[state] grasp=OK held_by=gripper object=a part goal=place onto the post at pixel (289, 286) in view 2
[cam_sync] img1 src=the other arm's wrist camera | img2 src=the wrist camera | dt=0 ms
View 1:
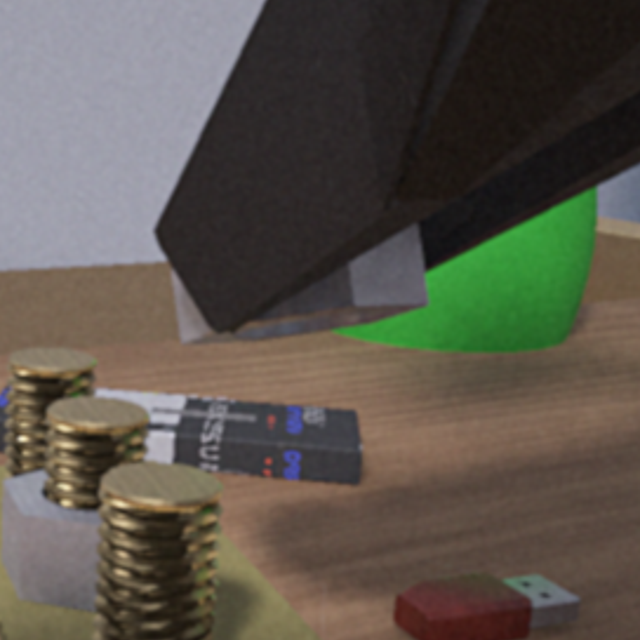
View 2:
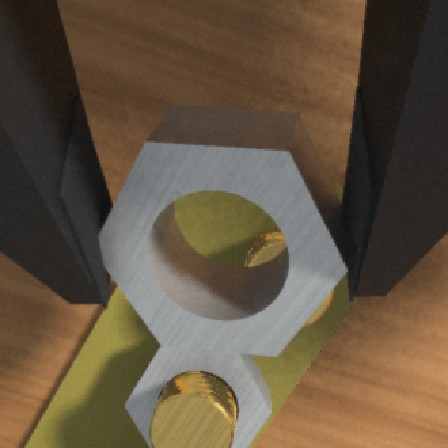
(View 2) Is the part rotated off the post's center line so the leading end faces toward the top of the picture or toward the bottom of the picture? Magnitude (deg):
20° up

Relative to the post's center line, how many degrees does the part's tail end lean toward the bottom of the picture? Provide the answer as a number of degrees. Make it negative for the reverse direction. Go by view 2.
20

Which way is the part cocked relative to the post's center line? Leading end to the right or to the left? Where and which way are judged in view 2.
Right

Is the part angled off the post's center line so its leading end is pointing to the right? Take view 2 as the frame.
Yes

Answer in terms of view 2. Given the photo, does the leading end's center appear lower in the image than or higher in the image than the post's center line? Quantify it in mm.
17 mm higher

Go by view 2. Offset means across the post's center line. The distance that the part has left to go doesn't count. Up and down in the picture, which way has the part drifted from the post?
Up

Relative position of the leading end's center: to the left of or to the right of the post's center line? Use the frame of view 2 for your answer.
Left

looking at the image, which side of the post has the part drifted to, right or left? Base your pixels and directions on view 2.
left
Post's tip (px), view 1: [162, 480]
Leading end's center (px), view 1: [302, 326]
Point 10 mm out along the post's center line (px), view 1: [165, 420]
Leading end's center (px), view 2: [235, 211]
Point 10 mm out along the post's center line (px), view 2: [291, 295]
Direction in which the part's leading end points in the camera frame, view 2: [0.13, -0.62, 0.77]
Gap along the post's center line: 27 mm
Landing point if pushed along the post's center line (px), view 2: [240, 203]
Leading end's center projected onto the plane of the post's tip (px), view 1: [287, 494]
